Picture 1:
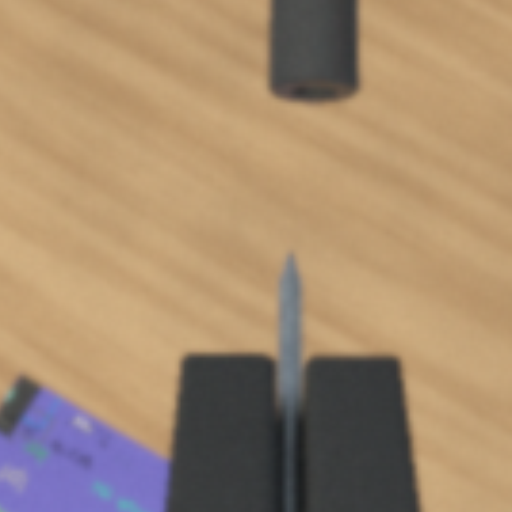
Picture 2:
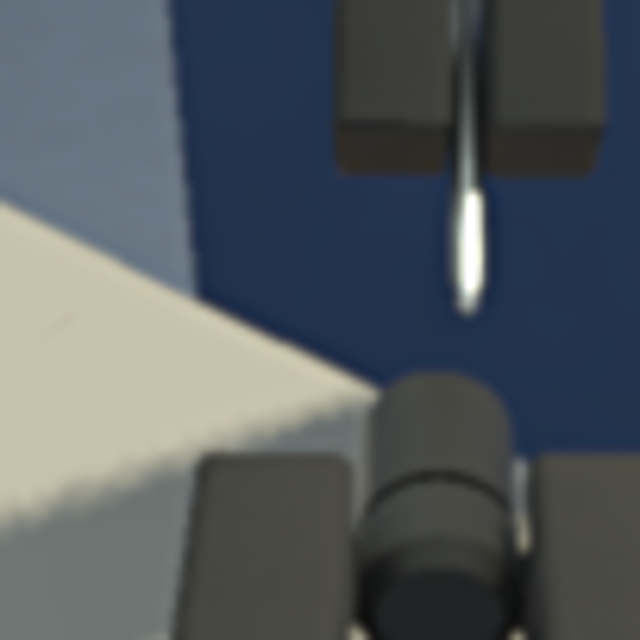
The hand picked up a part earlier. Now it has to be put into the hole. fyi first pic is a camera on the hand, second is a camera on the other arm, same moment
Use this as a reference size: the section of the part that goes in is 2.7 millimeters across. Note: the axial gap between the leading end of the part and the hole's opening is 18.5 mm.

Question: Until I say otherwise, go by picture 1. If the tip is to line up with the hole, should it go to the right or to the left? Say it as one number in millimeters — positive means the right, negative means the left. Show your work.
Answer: Tip at [290, 252], hole at [314, 93]
Gap along the axis ≈ 18.5 mm
Pushed straight in, it lands at [290, 90]
Its miss has a component of 23.3 px to the left
Scale that way ≈ 8.84 px/mm
Offset = 23.3 / 8.84 = 2.6 mm
So: 2.6

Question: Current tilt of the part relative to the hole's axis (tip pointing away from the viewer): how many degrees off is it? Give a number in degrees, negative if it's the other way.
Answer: 21

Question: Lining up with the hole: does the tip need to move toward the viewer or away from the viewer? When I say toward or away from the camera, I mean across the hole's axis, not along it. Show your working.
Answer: Picture 1: tip at [290, 252], hole at [314, 93]
Picture 2: tip at [468, 311], hole at [436, 436]
Let g be the gap along the axis, d the offset away from picture 1's camera, and s the offset to the right in picture 1
s ≈ -2.6 mm
In picture 1 it looks 17.6 mm out along the axis: 0.97 g + 0.26 d = 17.6
In picture 2 it looks 9.6 mm out along the axis: 0.47 g - 0.88 d + 0.05 s = 9.6
Solving: g = 18.5 mm, d = -1.2 mm
So: away
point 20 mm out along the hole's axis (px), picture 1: [314, 266]
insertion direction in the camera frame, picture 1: [0.01, -0.94, 0.34]
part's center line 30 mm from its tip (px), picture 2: [465, 66]
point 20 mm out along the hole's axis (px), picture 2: [433, 317]
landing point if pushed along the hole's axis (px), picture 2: [475, 422]
